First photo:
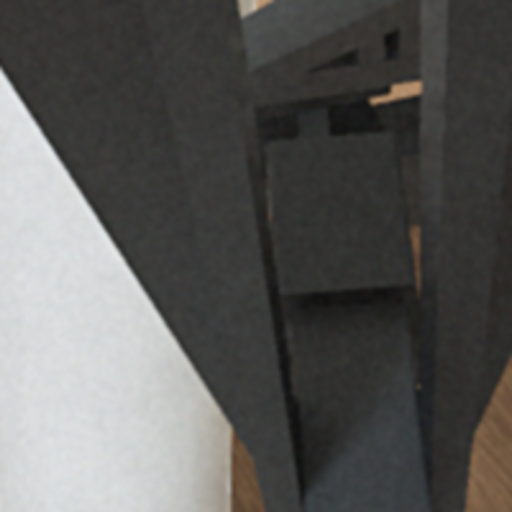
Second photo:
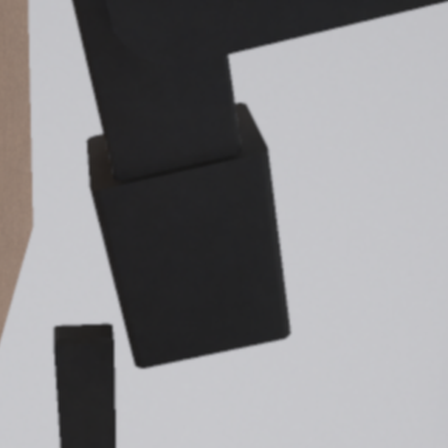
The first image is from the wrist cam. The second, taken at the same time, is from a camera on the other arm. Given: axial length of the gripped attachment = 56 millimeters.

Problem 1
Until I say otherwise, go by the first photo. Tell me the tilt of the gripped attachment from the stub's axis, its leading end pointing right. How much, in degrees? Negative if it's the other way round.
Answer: 0

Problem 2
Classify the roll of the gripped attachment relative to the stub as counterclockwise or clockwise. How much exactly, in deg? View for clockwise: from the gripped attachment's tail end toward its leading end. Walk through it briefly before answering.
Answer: Across its leading end, its midline runs from (271, 198) to (398, 188)
Matched to the stub, that would run from (271, 198) to (398, 188)
So it's rolled about 0°
So: 0 degrees

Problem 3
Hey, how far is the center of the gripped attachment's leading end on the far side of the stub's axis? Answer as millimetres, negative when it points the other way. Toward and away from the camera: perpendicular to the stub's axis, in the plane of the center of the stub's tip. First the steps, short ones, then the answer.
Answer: The first photo: leading end at (335, 193), stub at (326, 285)
The second photo: leading end at (205, 321), stub at (83, 331)
Let g be the gap along the axis, d the offset away from the first photo's camera, and s the offset to the right in the first photo
s ≈ 1.6 mm
In the first photo it looks -7.8 mm out along the axis: 0.61 g + 0.8 d - 0.01 s = -7.8
In the second photo it looks 0.4 mm out along the axis: 0.85 g - 0.53 s = 0.4
Solving: g = 1.5 mm, d = -10.8 mm
So: -10.8

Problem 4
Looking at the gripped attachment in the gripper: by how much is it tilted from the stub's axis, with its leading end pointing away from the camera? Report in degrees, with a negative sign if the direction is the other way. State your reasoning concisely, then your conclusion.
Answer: Leading end at (335, 193)
30 mm back along its center line: (363, 478)
If it were straight, that would be at (357, 427)
The difference has a component of 56.7 px farther from the camera
At about 9.44 px/mm, that's 56.7 / 9.44 = 6.0 mm
Its tail end leans asin(6.0 / 30) = 12° that way, so its leading end points closer to the camera
So: -12

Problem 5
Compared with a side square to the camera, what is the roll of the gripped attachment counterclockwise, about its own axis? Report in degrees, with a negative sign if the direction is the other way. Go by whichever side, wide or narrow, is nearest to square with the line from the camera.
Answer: -1
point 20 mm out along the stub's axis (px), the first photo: (338, 429)
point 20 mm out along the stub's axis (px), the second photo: (74, 114)
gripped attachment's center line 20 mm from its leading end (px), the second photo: (164, 105)
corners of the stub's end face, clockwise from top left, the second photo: (57, 325), (108, 323), (109, 337), (57, 339)
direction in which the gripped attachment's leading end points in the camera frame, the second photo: [0.21, 0.78, 0.58]
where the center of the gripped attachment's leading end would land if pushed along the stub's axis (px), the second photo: (204, 335)
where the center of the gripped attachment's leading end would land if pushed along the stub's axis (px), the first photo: (334, 184)

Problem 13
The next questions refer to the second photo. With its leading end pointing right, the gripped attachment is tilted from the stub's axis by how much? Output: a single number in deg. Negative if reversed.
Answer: 11

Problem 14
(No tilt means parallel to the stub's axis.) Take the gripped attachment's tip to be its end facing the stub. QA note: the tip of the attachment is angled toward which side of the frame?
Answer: Right
